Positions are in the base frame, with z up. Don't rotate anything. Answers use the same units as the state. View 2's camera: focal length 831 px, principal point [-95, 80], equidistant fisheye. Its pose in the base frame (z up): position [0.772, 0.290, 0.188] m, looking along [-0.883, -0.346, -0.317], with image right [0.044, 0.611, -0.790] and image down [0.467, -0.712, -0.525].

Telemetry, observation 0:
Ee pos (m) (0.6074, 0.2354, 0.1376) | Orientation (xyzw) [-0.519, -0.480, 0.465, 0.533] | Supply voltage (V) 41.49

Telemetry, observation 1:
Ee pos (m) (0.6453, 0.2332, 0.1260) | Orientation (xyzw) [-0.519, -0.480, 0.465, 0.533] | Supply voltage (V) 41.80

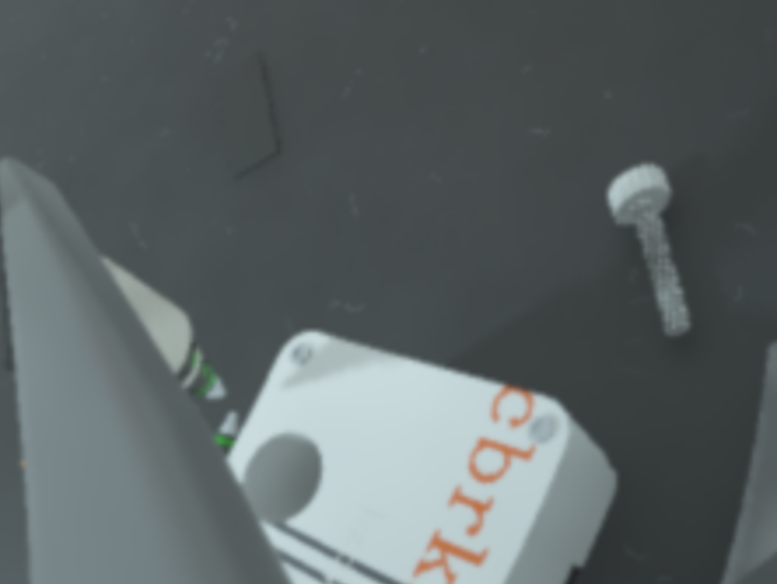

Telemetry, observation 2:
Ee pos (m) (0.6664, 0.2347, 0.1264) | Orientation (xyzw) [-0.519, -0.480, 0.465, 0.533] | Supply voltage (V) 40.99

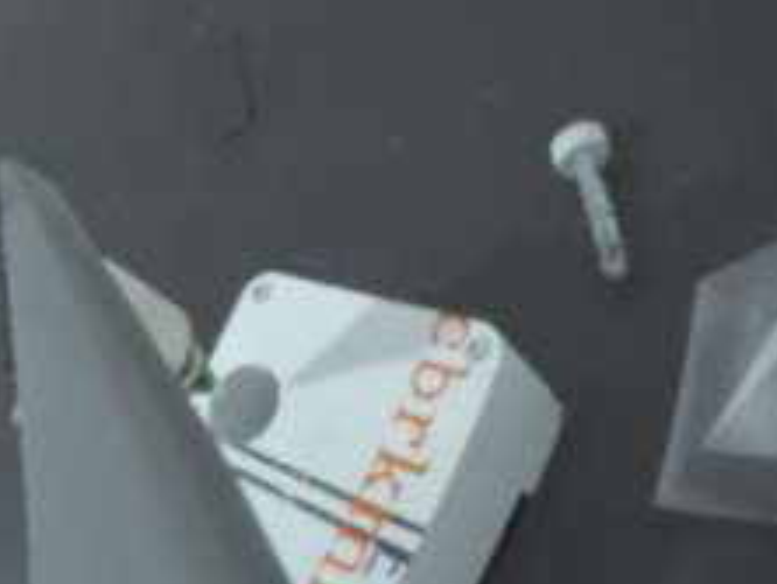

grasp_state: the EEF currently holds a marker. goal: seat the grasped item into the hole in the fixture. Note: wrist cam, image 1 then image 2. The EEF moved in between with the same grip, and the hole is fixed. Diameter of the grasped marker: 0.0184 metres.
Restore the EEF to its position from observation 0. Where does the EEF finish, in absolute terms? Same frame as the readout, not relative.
(0.6074, 0.2354, 0.1376)
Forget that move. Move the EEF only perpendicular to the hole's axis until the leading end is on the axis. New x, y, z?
(0.6652, 0.2340, 0.1264)
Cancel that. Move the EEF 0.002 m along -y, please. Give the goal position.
(0.6664, 0.2327, 0.1264)
